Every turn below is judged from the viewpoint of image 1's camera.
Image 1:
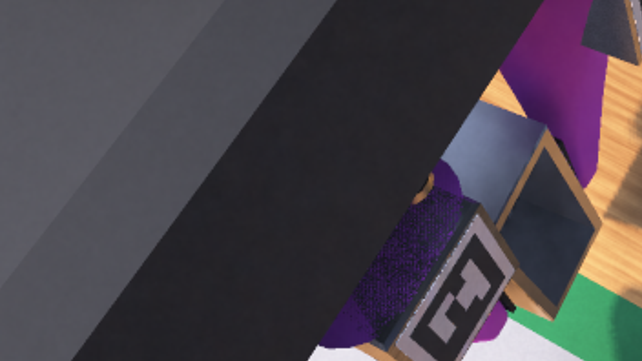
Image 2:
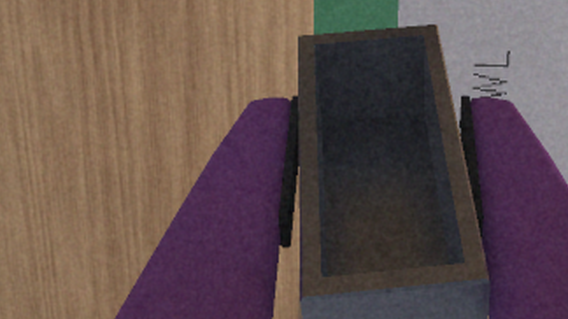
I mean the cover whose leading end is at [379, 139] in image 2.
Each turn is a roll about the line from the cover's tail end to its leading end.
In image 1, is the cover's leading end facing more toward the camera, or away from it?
Toward
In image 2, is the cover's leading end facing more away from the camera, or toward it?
Toward
